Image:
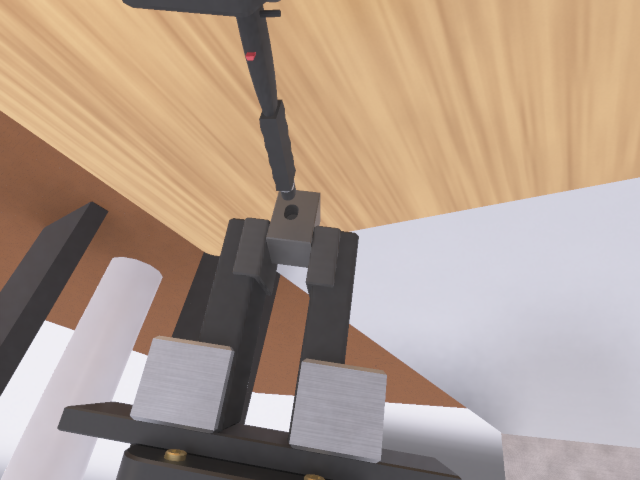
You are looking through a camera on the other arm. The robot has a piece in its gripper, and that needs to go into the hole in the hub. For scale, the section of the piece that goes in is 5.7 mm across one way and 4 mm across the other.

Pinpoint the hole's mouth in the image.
[291, 212]
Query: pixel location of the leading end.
[289, 193]
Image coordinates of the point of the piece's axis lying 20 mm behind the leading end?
[276, 137]
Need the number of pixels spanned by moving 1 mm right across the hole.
3.2
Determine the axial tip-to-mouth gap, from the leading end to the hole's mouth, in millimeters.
8.9
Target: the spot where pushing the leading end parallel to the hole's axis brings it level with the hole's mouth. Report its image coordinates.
[291, 212]
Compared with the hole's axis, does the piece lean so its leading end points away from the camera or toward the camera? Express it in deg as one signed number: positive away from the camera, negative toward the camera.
-5
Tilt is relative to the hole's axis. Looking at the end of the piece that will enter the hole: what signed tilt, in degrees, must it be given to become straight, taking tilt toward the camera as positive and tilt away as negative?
-5°
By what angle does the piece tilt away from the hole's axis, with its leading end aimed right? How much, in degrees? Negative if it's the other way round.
4
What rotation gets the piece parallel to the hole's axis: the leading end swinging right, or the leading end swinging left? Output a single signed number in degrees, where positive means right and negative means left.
-4
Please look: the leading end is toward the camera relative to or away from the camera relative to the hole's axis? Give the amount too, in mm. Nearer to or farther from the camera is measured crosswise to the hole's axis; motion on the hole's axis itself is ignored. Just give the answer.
0.0 mm
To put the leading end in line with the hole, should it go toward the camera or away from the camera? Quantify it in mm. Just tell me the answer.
0.0 mm
